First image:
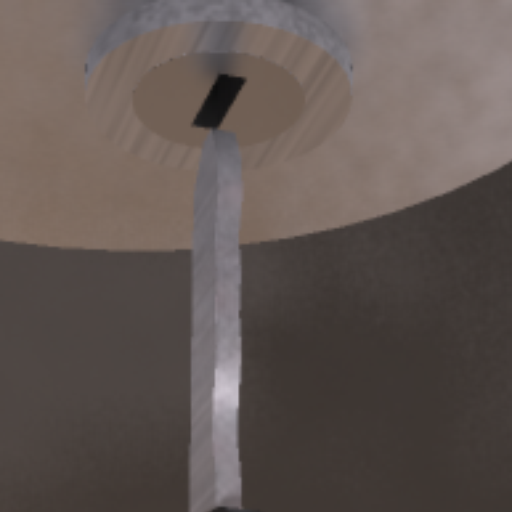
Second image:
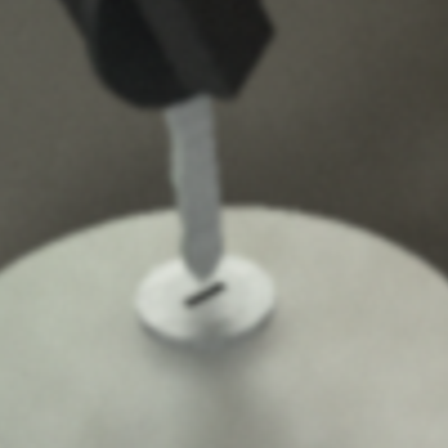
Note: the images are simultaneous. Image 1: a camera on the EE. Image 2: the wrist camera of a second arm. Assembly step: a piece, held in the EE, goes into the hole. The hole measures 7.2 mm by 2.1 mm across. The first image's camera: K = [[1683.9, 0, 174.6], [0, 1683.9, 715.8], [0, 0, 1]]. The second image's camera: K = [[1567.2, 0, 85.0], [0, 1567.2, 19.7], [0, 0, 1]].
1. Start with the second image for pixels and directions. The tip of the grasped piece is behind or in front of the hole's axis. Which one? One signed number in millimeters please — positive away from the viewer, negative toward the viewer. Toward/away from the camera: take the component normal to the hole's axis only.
0
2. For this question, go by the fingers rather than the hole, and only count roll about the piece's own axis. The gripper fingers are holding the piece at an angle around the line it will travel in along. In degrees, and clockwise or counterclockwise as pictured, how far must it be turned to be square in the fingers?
18 degrees, counterclockwise
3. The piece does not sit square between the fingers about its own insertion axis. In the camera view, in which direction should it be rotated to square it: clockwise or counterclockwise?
Counterclockwise
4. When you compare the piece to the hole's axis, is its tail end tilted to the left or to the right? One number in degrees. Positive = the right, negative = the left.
0
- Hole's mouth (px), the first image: (218, 102)
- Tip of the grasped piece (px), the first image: (219, 137)
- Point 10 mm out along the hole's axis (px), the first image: (217, 224)
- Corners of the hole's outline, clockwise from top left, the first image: (219, 72), (247, 77), (217, 129), (190, 125)
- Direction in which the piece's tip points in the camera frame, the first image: [0.01, -0.98, 0.21]
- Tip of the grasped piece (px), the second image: (203, 278)
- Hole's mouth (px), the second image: (205, 294)
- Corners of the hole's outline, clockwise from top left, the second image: (180, 301), (220, 281), (229, 288), (189, 308)
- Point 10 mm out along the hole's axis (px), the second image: (199, 237)
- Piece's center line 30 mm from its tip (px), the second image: (184, 97)
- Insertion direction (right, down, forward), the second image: [0.12, 0.89, 0.45]
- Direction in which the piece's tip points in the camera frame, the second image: [0.12, 0.88, 0.45]
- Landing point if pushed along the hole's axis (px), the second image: (204, 294)
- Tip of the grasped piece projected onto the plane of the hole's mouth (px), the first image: (219, 102)
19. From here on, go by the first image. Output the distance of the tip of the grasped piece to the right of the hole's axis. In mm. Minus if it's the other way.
0
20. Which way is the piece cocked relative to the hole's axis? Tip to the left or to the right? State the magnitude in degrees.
0 deg
